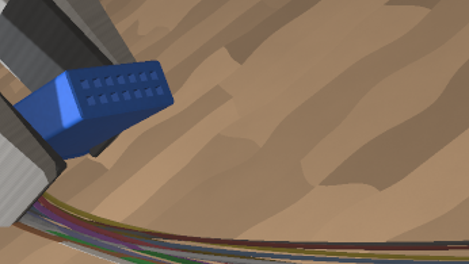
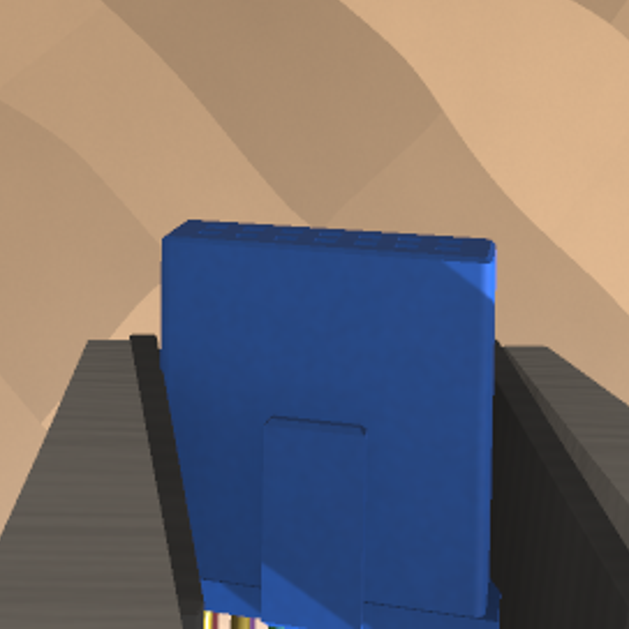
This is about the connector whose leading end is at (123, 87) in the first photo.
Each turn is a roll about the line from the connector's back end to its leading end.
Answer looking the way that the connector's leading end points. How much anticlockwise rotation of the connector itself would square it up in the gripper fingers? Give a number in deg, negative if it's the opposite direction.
-19
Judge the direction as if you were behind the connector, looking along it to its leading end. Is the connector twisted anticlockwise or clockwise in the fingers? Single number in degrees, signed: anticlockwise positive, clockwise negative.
+19
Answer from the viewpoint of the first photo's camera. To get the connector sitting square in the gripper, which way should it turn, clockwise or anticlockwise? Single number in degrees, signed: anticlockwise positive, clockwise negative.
+19
